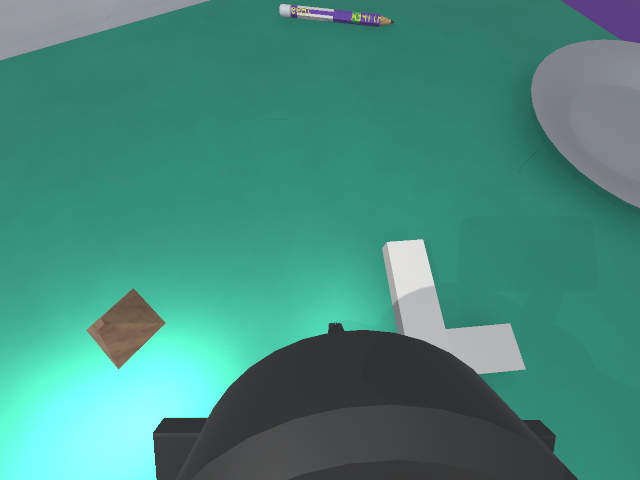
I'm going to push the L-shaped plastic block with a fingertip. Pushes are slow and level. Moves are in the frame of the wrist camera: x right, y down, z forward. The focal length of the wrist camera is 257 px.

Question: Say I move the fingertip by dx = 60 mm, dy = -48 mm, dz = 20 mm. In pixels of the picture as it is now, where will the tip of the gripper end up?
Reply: (424, 243)

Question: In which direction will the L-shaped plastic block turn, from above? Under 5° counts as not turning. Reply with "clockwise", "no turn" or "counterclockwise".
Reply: clockwise
